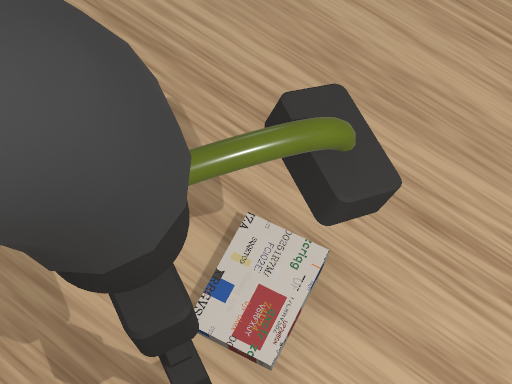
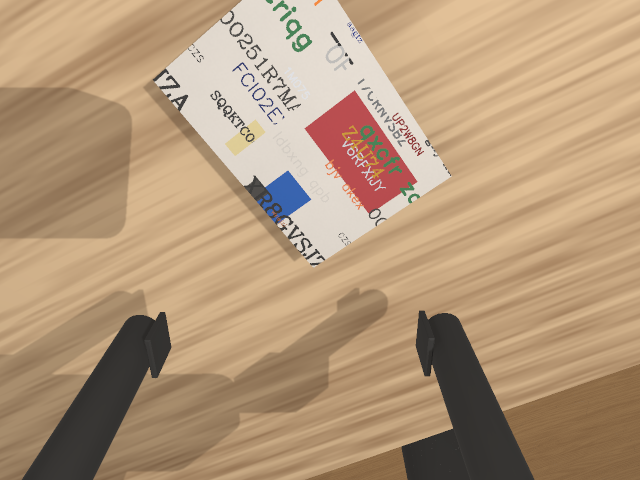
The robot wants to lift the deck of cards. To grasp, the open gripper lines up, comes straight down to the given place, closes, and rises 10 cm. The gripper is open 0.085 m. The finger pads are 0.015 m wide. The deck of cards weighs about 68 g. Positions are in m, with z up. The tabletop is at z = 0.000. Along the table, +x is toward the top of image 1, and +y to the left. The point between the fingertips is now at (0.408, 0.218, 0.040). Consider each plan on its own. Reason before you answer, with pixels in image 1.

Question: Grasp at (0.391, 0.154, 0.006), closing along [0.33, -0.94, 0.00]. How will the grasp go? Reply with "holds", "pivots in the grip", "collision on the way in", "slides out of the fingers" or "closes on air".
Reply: Open fingertips: (203, 373) and (329, 328)
Their height above the table: 0.006 m
Way in: clear.
The fingers overlap it by 0.011 m from their tips.
They meet a corner or a slope.
That's too steep for friction to hold.
Answer: slides out of the fingers

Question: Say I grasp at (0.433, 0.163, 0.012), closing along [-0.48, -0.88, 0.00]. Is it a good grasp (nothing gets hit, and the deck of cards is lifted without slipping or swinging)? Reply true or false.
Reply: Open fingertips: (196, 255) and (311, 315)
Their height above the table: 0.012 m
Way in: clear.
The fingers overlap it by 0.005 m from their tips.
Width at the pads: 0.059 m
Once gripped, the pads press on it head-on.
Weight: about 68 g
Center of mass: (259, 289), 0.001 m horizontally from the middle of where it's gripped
The pads can hold that.
Answer: true

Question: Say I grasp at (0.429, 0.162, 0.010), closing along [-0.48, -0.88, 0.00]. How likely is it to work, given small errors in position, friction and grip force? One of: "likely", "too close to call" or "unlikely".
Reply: Open fingertips: (197, 261) and (312, 321)
Their height above the table: 0.010 m
Way in: clear.
The fingers overlap it by 0.007 m from their tips.
Width at the pads: 0.059 m
Once gripped, the pads press on it head-on.
Weight: about 68 g
Center of mass: (259, 289), 0.003 m horizontally from the middle of where it's gripped
The pads can hold that.
Answer: likely
